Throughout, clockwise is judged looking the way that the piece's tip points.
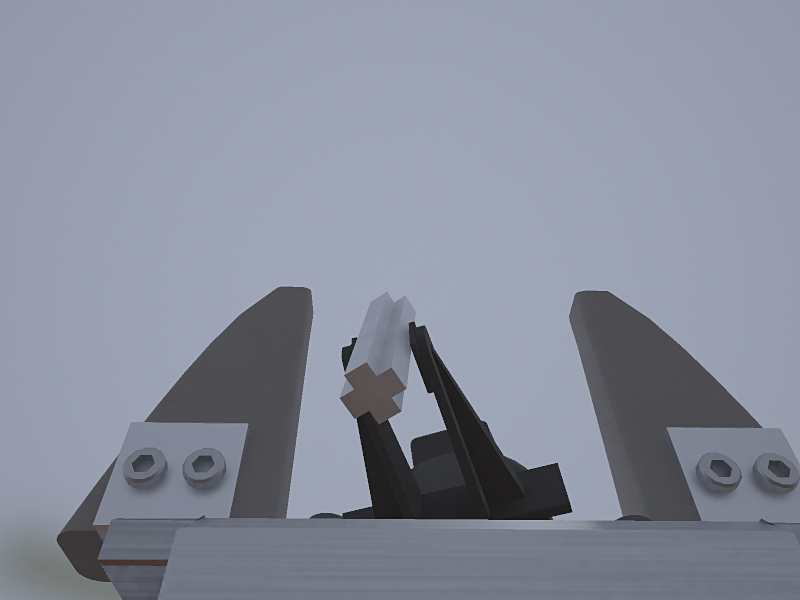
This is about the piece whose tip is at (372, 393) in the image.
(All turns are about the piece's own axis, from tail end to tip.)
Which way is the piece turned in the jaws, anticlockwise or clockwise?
Clockwise

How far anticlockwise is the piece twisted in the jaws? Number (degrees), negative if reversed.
-16

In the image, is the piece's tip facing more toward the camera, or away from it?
Toward
